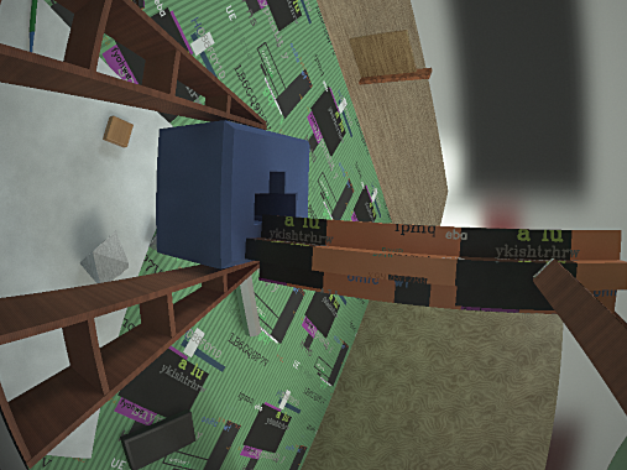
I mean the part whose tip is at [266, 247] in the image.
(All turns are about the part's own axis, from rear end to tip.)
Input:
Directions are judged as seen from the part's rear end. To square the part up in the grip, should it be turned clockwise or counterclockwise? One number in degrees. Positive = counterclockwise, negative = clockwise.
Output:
+6
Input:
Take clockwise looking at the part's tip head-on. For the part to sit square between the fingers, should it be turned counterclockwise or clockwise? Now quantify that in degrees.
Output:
Clockwise, 6°
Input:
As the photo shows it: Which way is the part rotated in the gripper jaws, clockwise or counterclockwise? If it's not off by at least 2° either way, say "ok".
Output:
Clockwise
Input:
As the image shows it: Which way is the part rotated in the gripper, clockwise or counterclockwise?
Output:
Clockwise
